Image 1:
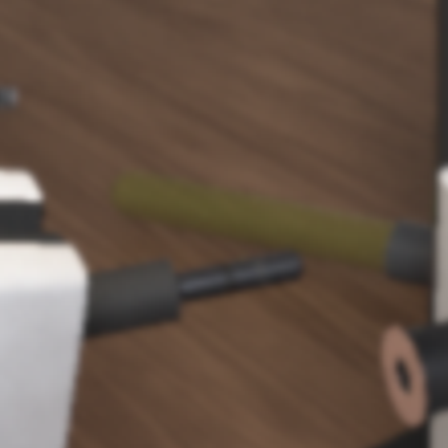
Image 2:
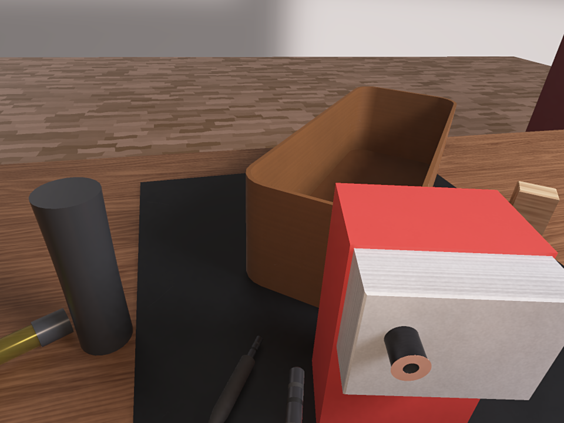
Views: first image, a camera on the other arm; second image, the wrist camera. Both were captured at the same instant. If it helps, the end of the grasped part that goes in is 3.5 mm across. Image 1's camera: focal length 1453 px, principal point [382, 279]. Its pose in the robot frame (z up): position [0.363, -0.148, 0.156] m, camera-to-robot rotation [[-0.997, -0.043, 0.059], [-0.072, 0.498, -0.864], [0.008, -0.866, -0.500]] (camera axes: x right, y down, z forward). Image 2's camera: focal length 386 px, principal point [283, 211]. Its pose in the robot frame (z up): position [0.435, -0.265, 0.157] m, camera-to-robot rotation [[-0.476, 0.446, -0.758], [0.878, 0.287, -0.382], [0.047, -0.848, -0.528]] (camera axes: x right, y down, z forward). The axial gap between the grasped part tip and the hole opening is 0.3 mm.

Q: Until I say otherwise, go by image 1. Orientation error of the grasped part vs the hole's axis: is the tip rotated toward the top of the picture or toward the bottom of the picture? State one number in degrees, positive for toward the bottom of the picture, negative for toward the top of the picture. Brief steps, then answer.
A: Tip at [299, 264]
20 mm back along its center line: [118, 300]
If it were straight, that would be at [121, 301]
The difference has a component of 2.2 px toward the top of the picture
At about 9.48 px/mm, that's 2.2 / 9.48 = 0.2 mm
Its rear end leans asin(0.2 / 20) = 1° that way, so its tip points toward the bottom of the picture
Answer: +1

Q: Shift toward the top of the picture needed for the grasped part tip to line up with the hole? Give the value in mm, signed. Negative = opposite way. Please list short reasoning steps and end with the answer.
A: Tip at [299, 264], hole at [403, 376]
Gap along the axis ≈ 0.3 mm
Pushed straight in, it lands at [302, 263]
Its miss has a component of 131.2 px toward the top of the picture
Scale that way ≈ 9.77 px/mm
Offset = 131.2 / 9.77 = 13.4 mm
Answer: -13.4

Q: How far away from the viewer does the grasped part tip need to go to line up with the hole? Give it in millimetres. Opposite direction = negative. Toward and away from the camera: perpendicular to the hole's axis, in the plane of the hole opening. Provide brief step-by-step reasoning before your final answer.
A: Image 1: tip at [299, 264], hole at [403, 376]
Image 2: tip at [297, 369], hole at [410, 368]
Let g be the gap along the axis, d the offset away from image 1's camera, and s the offset downward in image 1
s ≈ -13.4 mm
In image 1 it looks 8.2 mm out along the axis: 0.93 g + 0.36 d + 0.02 s = 8.2
In image 2 it looks -25.0 mm across the axis (right is positive): -0.98 d + 0.18 s = -25.0
Solving: g = 0.2 mm, d = 23.0 mm
Answer: -23.0

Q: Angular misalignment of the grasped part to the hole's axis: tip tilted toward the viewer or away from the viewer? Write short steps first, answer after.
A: Tip at [299, 264]
20 mm back along its center line: [118, 300]
If it were straight, that would be at [121, 301]
The difference has a component of 3.4 px away from the viewer
At about 1.84 px/mm, that's 3.4 / 1.84 = 1.8 mm
Its rear end leans asin(1.8 / 20) = 5° that way, so its tip points toward the viewer
Answer: toward

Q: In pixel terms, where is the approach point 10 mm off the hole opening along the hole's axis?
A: [305, 400]

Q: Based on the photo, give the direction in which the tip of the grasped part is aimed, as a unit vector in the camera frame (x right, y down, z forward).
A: [0.94, -0.19, 0.27]

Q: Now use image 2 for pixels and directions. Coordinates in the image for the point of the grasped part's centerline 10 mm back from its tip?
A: [294, 412]

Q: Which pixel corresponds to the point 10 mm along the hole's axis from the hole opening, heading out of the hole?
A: [424, 409]

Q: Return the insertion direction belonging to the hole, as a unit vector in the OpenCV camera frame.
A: [0.00, -0.53, 0.85]

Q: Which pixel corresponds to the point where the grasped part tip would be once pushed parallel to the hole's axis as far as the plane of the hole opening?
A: [297, 368]

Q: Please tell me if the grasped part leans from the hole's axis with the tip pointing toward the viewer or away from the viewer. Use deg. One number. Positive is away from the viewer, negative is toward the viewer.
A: -1
